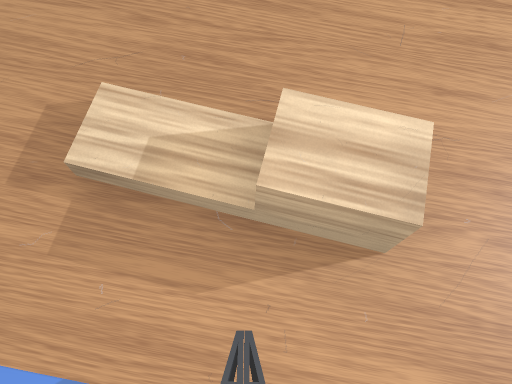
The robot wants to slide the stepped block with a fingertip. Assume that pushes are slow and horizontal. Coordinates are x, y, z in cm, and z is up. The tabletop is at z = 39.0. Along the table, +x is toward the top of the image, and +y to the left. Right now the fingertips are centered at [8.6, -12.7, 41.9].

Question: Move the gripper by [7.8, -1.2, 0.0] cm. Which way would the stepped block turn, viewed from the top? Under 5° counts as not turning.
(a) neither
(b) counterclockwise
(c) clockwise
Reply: c

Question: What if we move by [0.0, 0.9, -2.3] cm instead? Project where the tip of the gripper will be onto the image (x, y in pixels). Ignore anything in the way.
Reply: [220, 340]

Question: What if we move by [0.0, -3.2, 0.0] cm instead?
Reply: [335, 338]

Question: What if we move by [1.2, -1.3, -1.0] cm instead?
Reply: [278, 305]
